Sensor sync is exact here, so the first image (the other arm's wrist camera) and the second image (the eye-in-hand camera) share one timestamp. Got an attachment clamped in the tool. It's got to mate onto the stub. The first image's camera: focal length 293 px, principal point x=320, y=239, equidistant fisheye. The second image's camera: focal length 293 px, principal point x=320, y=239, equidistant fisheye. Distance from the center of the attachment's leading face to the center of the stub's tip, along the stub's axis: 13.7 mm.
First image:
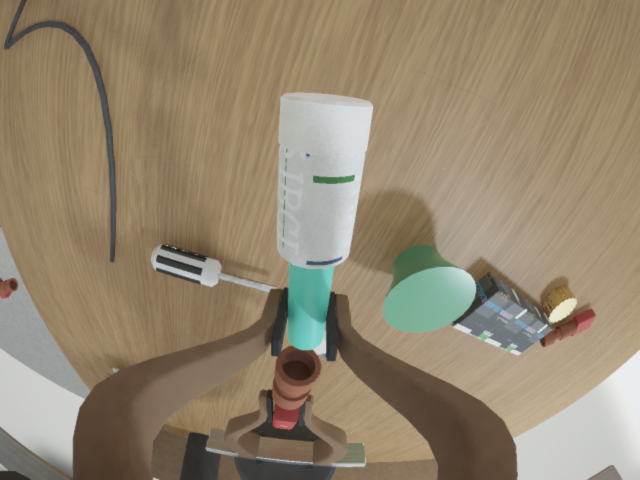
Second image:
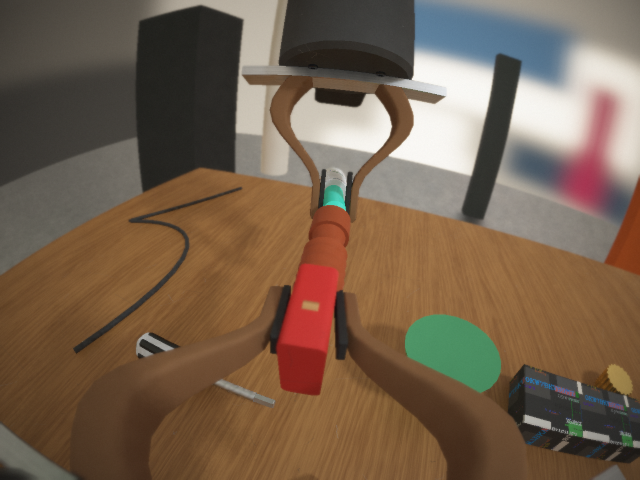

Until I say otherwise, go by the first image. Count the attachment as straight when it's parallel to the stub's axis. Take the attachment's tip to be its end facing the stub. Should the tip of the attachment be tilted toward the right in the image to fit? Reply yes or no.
no
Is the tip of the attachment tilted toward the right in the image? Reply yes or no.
yes
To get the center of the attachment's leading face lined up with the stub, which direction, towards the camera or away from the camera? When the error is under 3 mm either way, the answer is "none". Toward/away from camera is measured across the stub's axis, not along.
none
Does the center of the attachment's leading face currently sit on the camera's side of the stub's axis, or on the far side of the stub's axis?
camera's side
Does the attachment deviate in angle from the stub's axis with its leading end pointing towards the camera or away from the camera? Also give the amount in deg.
13° towards
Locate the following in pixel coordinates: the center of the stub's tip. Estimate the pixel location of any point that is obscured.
x=304, y=339
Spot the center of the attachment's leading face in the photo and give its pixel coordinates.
x=298, y=365
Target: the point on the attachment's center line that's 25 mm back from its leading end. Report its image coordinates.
x=292, y=384
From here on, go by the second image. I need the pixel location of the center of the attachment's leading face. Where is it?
x=331, y=220
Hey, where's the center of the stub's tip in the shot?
x=334, y=213
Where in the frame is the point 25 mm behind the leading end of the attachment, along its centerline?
x=324, y=257
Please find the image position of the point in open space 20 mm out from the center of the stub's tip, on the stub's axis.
x=335, y=229
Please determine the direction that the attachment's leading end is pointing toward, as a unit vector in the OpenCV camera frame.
[0.14, -0.59, 0.79]
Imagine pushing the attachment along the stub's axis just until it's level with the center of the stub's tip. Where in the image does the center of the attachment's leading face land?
x=331, y=210
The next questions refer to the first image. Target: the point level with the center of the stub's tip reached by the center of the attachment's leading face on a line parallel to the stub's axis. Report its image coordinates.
x=300, y=342
